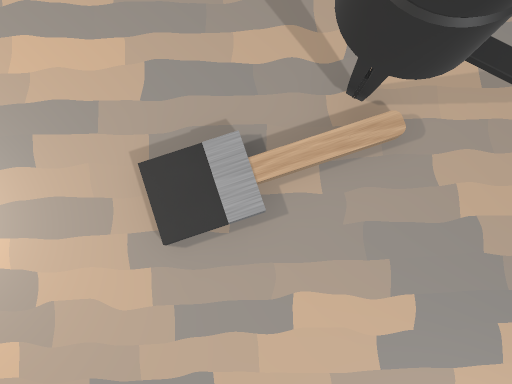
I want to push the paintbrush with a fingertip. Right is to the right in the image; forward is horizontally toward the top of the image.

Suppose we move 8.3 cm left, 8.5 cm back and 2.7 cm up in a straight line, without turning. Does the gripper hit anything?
No
